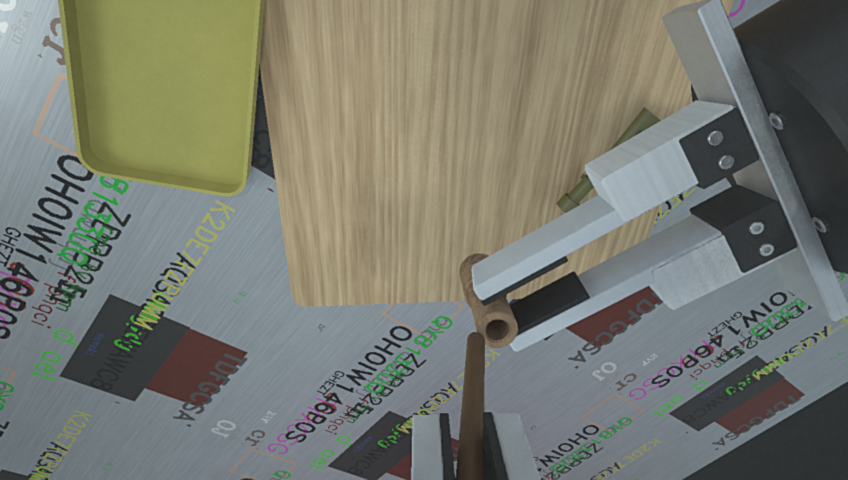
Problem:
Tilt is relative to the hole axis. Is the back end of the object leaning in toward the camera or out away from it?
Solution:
toward
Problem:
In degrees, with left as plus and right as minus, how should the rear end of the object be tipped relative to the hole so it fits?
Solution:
-6°
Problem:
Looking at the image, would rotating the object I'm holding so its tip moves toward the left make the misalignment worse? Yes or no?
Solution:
No
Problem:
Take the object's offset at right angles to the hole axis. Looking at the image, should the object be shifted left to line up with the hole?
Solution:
No
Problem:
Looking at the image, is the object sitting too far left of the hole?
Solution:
Yes
